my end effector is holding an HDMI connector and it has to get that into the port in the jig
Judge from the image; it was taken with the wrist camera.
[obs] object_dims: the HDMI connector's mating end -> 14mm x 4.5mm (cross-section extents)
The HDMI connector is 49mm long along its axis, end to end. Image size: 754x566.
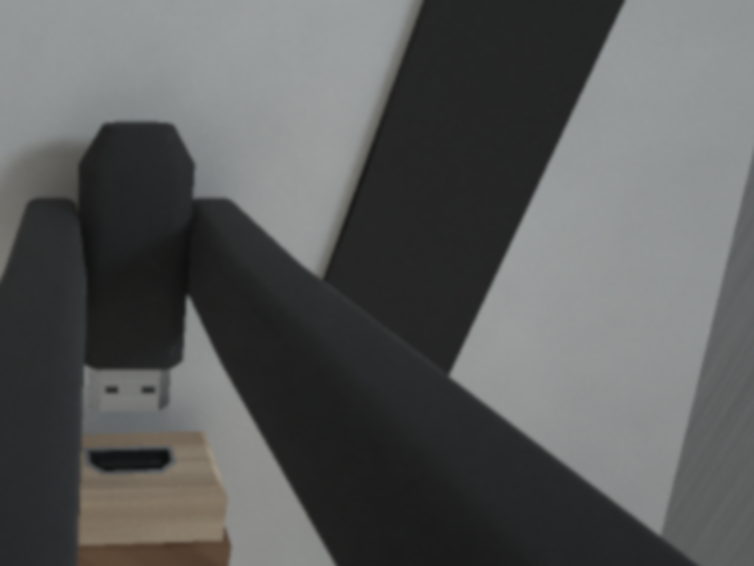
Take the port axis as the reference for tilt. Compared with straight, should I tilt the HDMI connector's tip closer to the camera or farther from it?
Farther from the camera.
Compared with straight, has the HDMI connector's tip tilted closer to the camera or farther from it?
Closer to the camera.
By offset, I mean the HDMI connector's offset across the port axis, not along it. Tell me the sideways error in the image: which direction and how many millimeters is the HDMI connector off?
Left, 1.1 mm
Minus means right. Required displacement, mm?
-1.1 mm
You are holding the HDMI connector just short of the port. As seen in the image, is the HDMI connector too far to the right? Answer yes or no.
No
